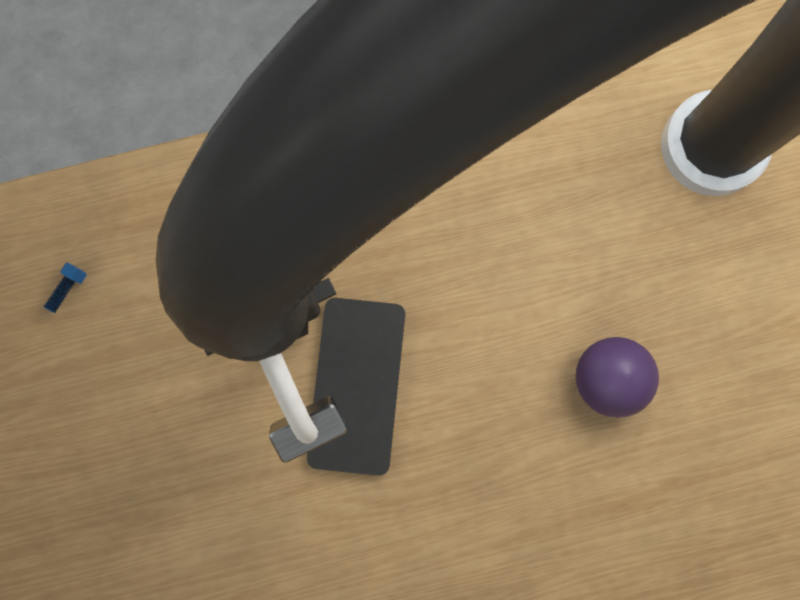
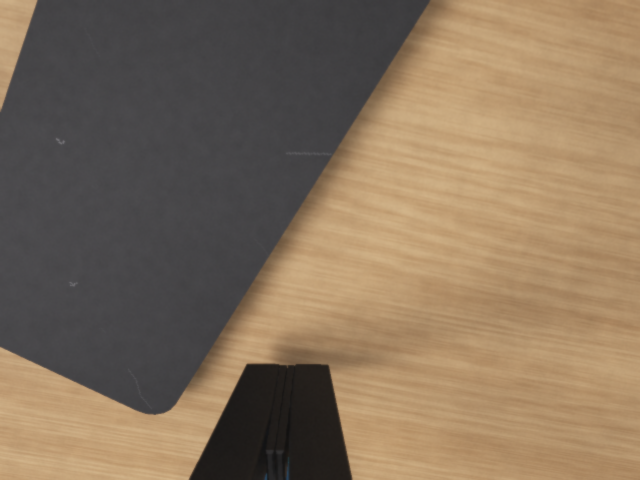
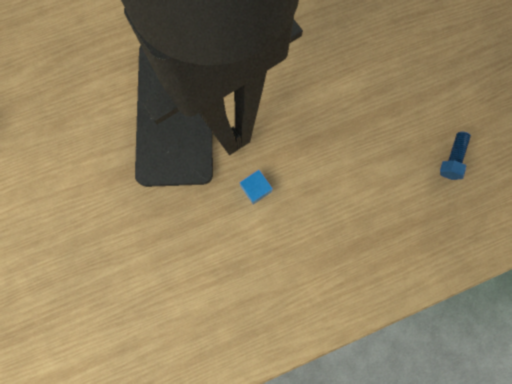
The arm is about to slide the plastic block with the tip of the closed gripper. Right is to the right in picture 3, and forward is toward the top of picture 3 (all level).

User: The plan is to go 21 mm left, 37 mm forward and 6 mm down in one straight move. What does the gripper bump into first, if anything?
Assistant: The phone
